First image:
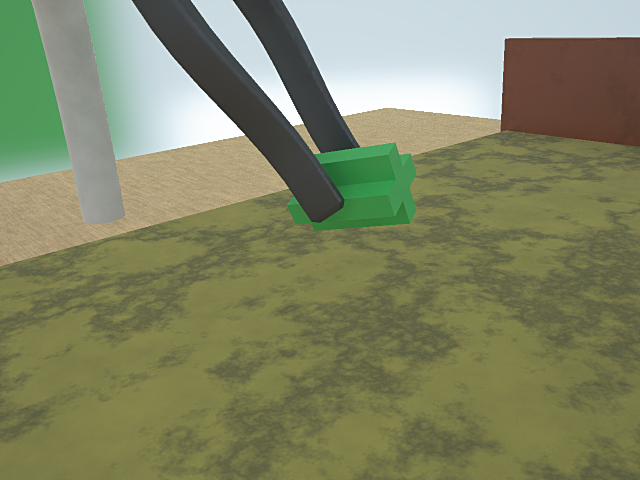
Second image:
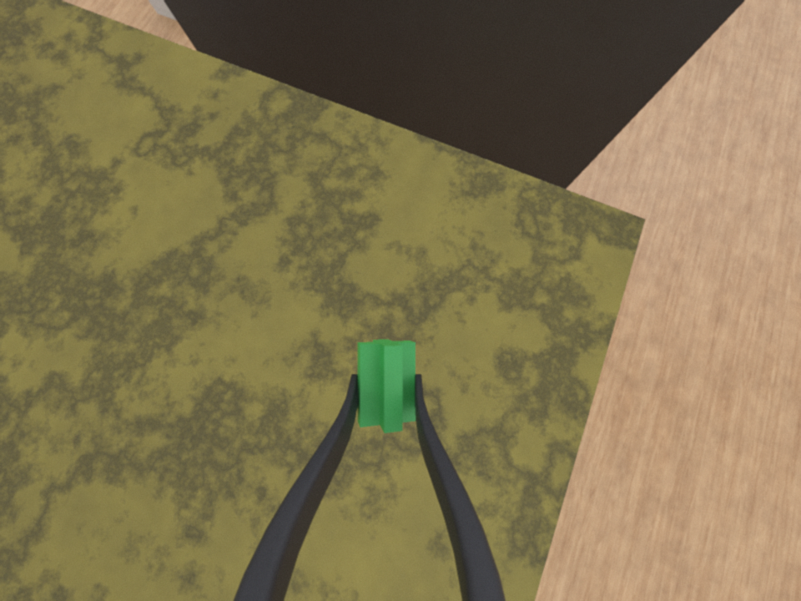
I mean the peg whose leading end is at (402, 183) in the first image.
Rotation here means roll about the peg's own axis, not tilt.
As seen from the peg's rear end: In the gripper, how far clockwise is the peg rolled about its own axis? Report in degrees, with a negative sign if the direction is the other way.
16
